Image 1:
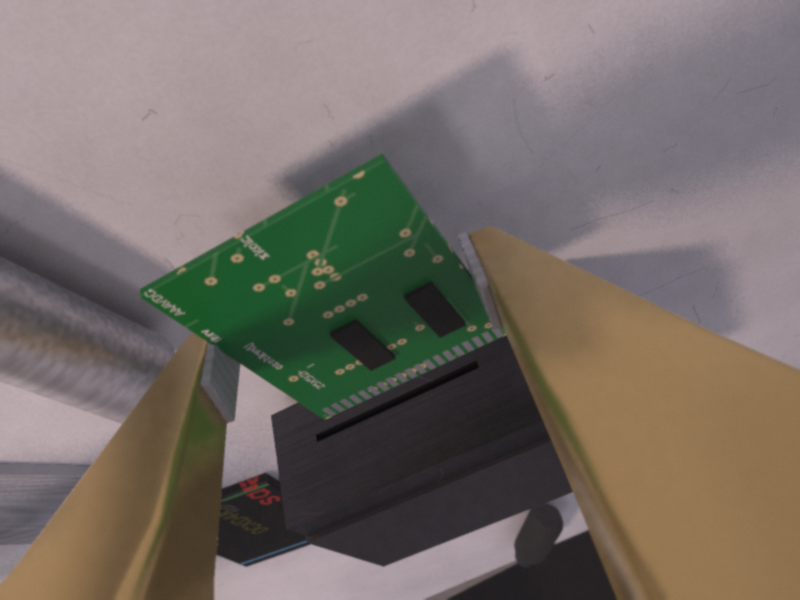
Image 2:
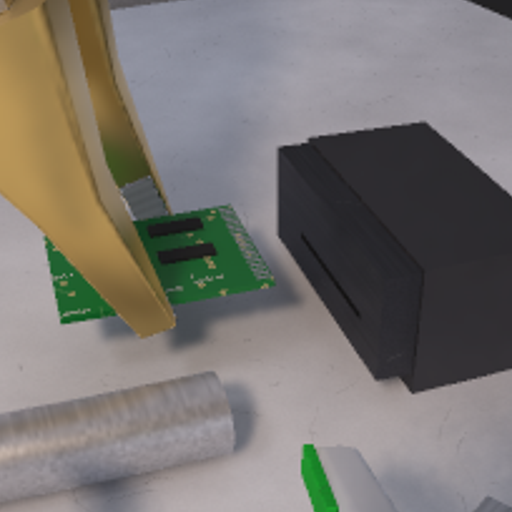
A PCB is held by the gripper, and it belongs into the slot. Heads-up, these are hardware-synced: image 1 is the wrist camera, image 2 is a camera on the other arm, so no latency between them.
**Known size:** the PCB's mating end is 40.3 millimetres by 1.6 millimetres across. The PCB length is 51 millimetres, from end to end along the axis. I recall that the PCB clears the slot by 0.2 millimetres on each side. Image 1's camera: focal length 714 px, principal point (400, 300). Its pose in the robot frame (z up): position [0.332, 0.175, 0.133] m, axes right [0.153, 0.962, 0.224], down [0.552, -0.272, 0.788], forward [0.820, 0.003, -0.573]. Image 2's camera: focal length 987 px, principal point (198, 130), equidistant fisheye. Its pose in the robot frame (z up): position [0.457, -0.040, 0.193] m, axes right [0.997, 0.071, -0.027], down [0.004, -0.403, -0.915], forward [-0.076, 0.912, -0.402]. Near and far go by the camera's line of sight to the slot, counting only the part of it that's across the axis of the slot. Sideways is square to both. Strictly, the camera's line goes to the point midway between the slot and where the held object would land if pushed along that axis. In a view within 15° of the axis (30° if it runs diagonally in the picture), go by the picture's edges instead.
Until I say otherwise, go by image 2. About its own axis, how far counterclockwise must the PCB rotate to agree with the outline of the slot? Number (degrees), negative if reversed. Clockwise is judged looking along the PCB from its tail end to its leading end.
-1
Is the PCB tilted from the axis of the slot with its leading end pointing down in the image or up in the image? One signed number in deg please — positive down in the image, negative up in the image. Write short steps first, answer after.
Leading end at (251, 242)
50 mm back along its center line: (53, 276)
If it were straight, that would be at (53, 272)
The difference has a component of 4.1 px down in the image
At about 4.12 px/mm, that's 4.1 / 4.12 = 1.0 mm
Its tail end leans asin(1.0 / 50) = 1° that way, so its leading end points up in the image
Answer: -1
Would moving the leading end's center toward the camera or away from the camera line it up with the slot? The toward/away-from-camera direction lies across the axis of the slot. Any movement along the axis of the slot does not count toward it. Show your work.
Image 2: leading end at (251, 242), slot at (329, 273)
Image 1: leading end at (414, 374), slot at (394, 402)
Let g be the gap along the axis, d the offset away from image 2's camera, and s the offset downward in image 2
s ≈ -10.9 mm
In image 2 it looks 17.7 mm out along the axis: 0.95 g + 0.32 d + 0.01 s = 17.7
In image 1 it looks -6.5 mm across the axis (down is positive): -1.0 d - 0.05 s = -6.5
Solving: g = 16.4 mm, d = 7.0 mm
Answer: toward
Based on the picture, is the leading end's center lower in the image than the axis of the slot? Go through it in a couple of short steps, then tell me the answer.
Leading end at (251, 242), slot at (329, 273)
Gap along the axis ≈ 16.4 mm
Pushed straight in, it lands at (313, 232)
Its miss has a component of 43.1 px up in the image
Scale that way ≈ 3.97 px/mm
Offset = 43.1 / 3.97 = 10.9 mm
Answer: no
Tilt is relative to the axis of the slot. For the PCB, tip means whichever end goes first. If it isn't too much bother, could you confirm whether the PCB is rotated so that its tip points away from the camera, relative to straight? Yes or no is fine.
No
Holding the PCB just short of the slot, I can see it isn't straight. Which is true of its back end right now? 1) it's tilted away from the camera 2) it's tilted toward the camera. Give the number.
1
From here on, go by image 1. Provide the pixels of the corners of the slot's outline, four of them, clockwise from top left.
(315, 434), (476, 360), (479, 367), (316, 442)
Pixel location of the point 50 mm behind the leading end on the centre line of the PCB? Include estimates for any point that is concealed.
(257, 230)
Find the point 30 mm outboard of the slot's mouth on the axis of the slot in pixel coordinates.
(319, 349)
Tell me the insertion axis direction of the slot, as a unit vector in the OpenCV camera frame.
[0.45, 0.44, 0.78]
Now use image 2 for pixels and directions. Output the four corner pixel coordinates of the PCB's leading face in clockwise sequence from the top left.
(231, 204), (275, 279), (275, 285), (231, 209)
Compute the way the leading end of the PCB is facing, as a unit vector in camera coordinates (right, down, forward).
[0.97, -0.15, 0.19]
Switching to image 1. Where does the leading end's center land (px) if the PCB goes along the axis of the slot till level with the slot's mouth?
(448, 402)
